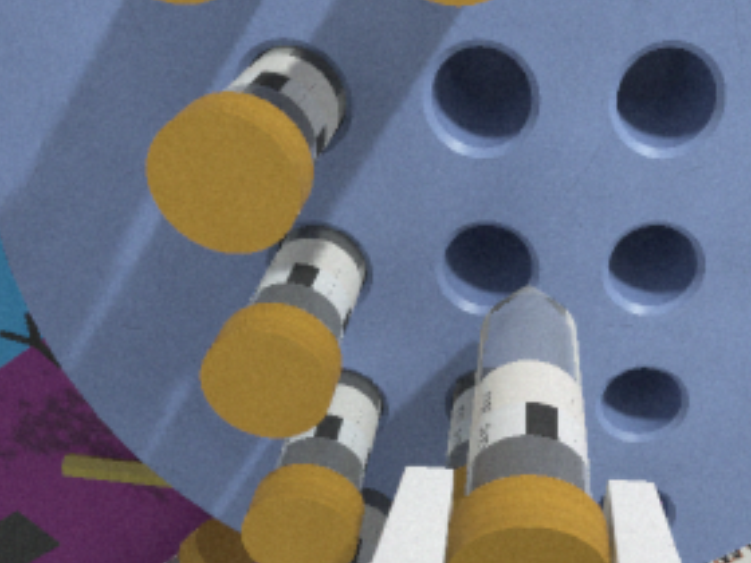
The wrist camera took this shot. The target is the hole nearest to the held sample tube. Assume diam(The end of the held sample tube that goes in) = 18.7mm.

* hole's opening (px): (487, 270)
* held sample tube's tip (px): (528, 295)
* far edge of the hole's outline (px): (486, 309)
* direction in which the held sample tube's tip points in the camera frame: [-0.02, -0.56, 0.83]
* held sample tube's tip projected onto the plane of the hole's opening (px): (528, 274)
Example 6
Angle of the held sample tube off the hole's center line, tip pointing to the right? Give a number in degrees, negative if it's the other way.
0
